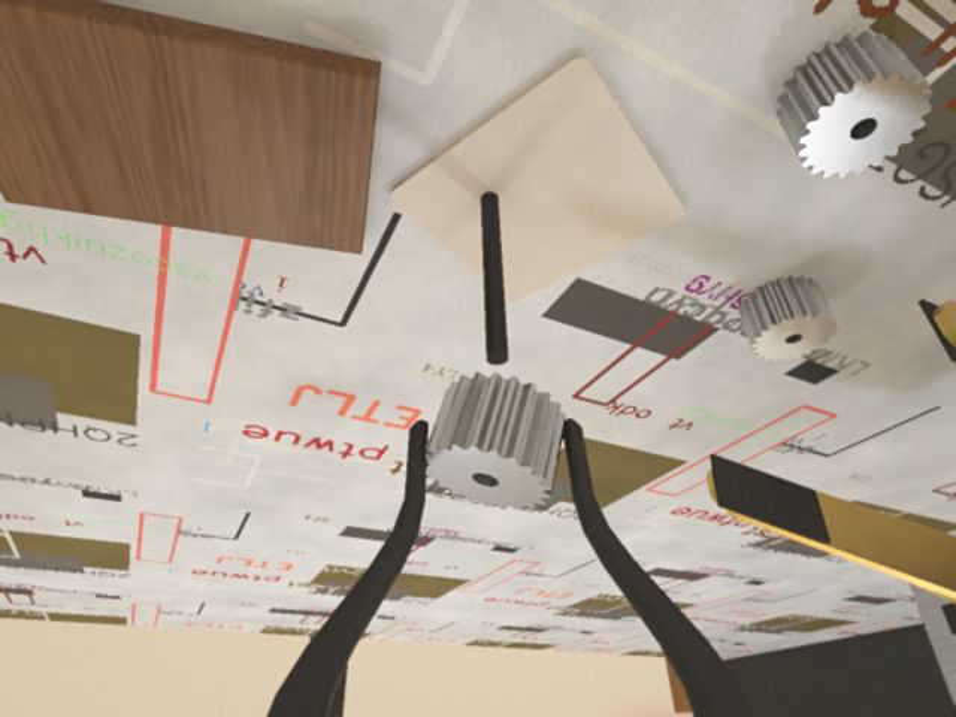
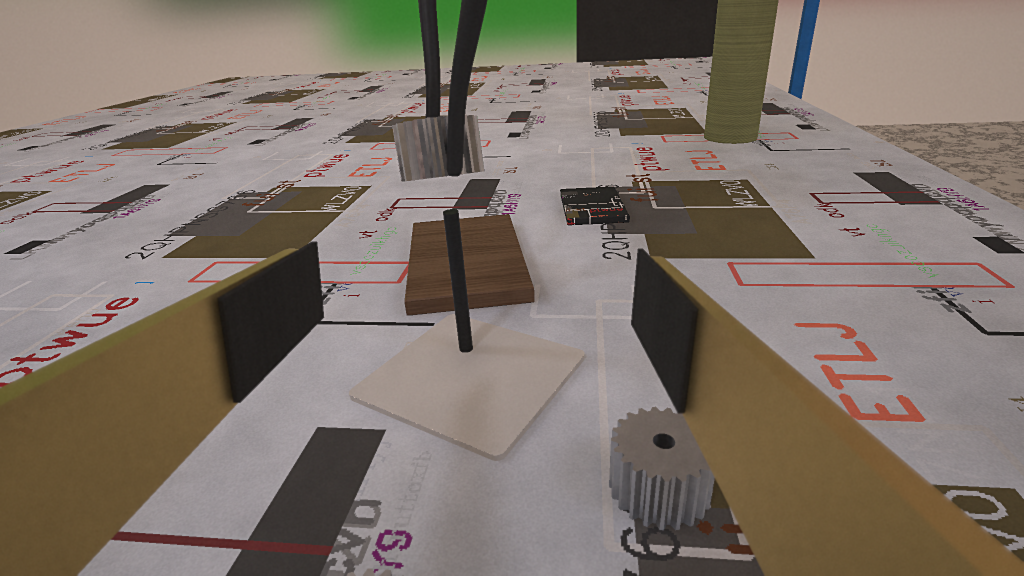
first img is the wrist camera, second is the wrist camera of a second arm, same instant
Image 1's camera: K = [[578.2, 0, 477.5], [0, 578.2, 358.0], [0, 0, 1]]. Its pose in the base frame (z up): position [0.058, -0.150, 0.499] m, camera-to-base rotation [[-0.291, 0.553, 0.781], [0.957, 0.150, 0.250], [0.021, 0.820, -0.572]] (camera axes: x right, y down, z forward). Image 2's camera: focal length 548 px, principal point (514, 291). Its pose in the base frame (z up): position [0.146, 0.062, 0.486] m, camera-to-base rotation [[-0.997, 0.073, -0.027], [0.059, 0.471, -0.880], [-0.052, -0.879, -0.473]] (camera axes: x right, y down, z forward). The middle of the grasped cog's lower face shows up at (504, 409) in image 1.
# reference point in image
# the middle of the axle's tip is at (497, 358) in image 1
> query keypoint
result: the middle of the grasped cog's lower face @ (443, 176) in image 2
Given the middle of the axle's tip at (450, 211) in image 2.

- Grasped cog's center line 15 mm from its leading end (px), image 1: (487, 470)
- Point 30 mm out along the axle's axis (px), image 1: (503, 483)
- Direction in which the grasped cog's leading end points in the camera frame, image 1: [0.26, -0.78, 0.57]
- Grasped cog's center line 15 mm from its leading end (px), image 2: (436, 128)
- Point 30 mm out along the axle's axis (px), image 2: (440, 119)
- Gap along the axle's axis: 12.5 mm
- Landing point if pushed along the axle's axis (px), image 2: (447, 213)
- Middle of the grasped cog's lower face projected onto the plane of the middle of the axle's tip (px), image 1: (502, 362)
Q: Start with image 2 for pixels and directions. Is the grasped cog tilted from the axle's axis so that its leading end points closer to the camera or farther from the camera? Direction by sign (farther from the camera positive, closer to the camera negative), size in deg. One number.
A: -16
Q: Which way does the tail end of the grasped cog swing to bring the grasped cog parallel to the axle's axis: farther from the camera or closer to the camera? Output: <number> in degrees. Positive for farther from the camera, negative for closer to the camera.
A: -16
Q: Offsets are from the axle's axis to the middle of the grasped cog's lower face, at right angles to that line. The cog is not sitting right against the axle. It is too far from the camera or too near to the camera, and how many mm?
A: Too near to the camera, by 1.4 mm.
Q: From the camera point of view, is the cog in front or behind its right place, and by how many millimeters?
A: In front, 1.4 mm
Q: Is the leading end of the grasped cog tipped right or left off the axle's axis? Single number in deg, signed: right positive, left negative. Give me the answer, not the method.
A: 2
